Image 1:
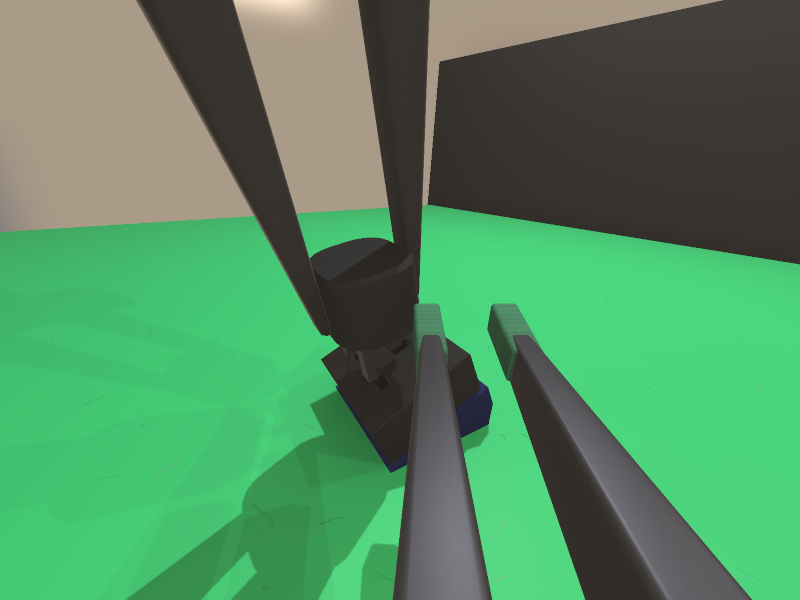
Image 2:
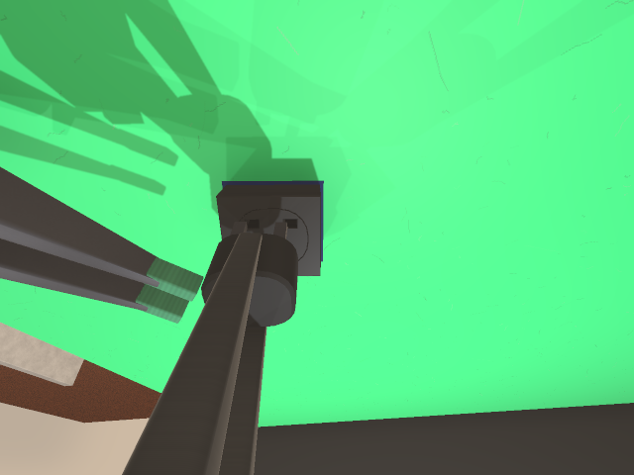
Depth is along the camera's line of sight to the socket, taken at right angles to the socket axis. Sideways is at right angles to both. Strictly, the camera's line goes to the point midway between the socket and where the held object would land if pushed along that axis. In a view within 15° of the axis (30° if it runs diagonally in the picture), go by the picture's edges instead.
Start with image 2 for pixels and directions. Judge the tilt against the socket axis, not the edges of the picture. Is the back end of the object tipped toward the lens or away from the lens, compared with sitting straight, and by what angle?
Away from the lens, 13°
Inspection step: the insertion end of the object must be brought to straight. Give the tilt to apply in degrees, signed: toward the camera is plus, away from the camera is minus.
-13°
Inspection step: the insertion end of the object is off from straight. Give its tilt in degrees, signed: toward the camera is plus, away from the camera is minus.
13°
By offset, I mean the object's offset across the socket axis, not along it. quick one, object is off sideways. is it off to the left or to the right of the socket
to the left
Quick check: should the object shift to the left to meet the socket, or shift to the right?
It should shift to the right.
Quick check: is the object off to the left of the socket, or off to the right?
It's off to the left.
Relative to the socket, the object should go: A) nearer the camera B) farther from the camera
B
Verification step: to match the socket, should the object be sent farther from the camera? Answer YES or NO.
YES
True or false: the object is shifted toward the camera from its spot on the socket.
True
